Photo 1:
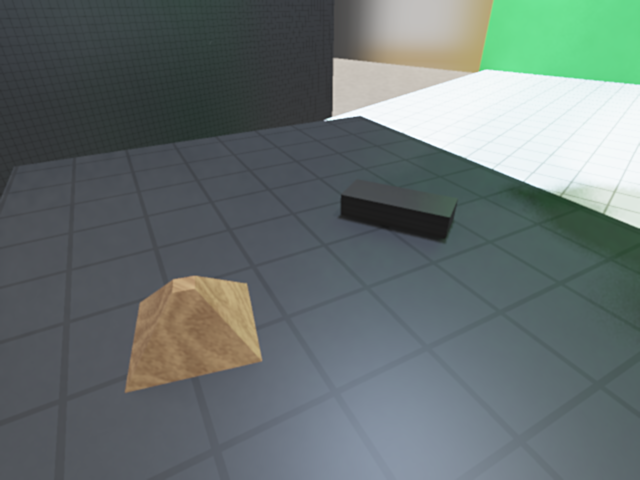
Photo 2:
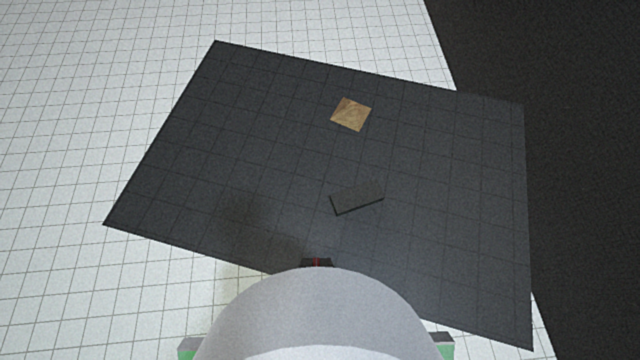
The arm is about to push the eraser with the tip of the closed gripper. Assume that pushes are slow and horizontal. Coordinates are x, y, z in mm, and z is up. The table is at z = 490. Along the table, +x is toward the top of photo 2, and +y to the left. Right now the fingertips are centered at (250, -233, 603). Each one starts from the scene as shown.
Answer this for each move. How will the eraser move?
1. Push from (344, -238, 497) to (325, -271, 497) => It slides, and turns counterclockwise by about 35° (seen from above).
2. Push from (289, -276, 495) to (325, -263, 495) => It slides, and turns clockwise by about 25° (seen from above).
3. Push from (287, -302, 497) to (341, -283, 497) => It slides, and turns counterclockwise by about 35° (seen from above).
